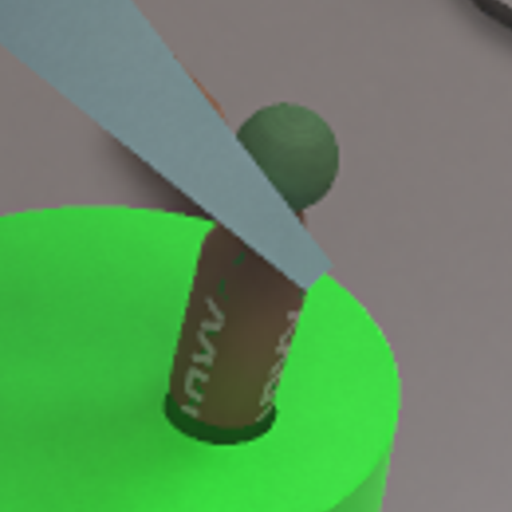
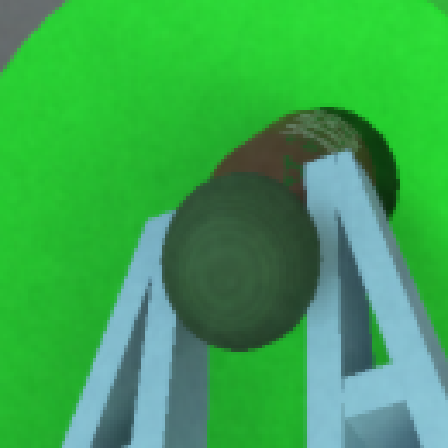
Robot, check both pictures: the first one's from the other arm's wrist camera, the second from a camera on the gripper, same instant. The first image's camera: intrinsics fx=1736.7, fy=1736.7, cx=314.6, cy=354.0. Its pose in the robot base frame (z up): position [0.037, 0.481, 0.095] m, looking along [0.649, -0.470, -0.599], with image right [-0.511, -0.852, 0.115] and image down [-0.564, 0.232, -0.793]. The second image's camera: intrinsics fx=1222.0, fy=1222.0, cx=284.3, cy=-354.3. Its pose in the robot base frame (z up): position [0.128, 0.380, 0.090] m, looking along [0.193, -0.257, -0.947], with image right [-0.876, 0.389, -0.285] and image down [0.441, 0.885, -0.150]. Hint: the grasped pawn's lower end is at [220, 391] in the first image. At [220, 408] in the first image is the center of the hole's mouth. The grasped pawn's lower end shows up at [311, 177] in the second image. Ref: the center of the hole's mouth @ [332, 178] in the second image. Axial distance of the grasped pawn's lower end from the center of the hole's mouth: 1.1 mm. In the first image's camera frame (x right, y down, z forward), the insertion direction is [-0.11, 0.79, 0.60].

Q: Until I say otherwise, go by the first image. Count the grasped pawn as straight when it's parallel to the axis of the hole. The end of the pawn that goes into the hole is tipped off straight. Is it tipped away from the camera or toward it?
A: away

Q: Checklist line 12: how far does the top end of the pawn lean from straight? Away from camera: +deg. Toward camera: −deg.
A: -6°
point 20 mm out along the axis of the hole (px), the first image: [235, 265]

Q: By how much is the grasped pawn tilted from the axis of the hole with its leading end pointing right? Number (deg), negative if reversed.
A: -7

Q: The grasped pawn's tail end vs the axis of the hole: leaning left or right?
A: right
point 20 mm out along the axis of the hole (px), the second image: [271, 242]
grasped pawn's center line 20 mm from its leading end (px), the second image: [276, 217]

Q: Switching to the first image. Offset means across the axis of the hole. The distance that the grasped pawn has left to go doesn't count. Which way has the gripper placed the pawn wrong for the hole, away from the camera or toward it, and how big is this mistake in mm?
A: Away from the camera, 1.9 mm.

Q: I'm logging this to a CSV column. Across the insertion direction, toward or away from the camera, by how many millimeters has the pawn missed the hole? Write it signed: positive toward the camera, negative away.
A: -1.9
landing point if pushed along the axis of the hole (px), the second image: [314, 175]
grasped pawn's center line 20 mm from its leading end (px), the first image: [256, 263]
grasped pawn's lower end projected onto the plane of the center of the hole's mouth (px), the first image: [220, 398]

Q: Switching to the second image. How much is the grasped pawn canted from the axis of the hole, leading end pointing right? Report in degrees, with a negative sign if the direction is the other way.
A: -7

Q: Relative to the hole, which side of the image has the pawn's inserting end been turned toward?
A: Left
